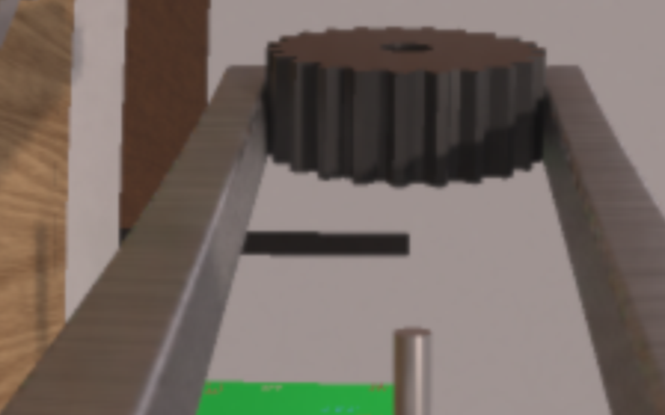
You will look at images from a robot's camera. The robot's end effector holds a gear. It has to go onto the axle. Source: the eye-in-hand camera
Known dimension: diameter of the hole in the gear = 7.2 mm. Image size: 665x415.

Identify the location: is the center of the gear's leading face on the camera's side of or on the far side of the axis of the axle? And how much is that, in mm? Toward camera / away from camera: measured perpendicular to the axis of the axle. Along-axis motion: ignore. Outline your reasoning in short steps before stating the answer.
Leading end at (404,151), axle at (412,332)
Gap along the axis ≈ 26.4 mm
Pushed straight on, it lands at (404,339)
Its miss has a component of 7.4 px towards the camera
Scale that way ≈ 1.79 px/mm
Offset = 7.4 / 1.79 = 4.1 mm
So: 4.1 mm to the camera's side

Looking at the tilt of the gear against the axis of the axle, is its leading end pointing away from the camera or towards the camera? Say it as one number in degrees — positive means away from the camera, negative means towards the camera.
+7

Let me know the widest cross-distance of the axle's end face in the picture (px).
38

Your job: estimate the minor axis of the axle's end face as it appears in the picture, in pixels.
9

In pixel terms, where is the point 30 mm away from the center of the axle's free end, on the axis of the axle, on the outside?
(412,121)

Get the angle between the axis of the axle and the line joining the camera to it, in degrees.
76

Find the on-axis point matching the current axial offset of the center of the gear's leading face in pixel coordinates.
(412,147)

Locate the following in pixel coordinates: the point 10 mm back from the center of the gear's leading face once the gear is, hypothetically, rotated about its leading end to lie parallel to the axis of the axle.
(404,78)
